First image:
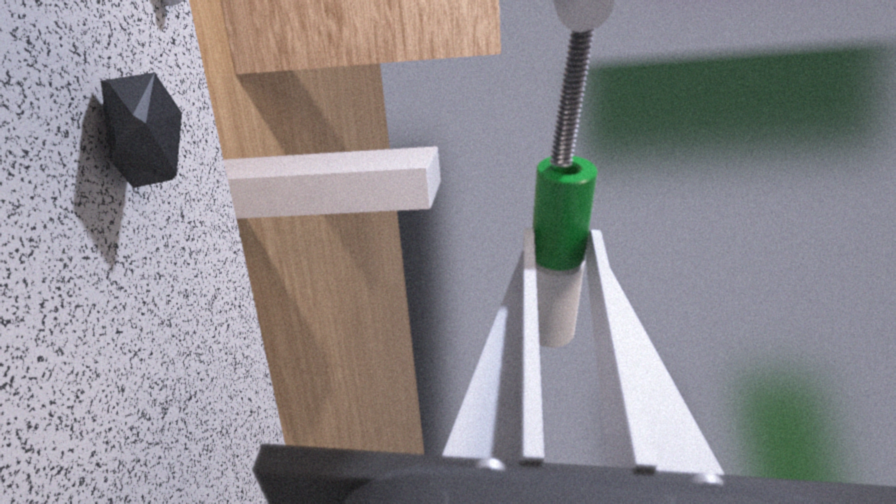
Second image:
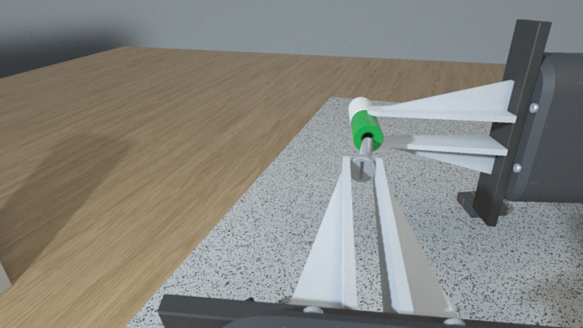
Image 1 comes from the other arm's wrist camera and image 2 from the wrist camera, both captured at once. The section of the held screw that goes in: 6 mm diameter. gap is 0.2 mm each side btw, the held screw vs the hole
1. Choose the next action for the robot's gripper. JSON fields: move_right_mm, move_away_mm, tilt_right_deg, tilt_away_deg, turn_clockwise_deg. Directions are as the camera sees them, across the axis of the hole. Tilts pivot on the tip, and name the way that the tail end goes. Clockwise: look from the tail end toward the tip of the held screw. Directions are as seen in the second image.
{"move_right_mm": 0.6, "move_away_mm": -1.7, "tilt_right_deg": 7, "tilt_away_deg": 7, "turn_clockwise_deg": 0}

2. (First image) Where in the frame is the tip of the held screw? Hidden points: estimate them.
(560, 163)

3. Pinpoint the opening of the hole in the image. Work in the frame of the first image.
(566, 167)

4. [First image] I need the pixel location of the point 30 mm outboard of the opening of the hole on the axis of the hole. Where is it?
(579, 53)

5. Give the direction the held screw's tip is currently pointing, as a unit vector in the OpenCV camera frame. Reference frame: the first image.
[-0.07, 0.88, 0.47]

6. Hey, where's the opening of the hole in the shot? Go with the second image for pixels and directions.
(368, 138)

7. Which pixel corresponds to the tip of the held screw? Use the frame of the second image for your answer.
(367, 142)

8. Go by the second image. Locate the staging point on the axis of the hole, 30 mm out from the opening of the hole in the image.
(373, 161)

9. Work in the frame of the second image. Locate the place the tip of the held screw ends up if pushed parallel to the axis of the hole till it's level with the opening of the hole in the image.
(367, 142)

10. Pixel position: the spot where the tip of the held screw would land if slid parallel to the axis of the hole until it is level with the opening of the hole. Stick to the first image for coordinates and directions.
(559, 167)

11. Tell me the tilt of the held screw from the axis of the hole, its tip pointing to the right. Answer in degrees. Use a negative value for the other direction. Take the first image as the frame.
-3

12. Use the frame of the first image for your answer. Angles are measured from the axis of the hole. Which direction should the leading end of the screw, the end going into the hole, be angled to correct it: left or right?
right
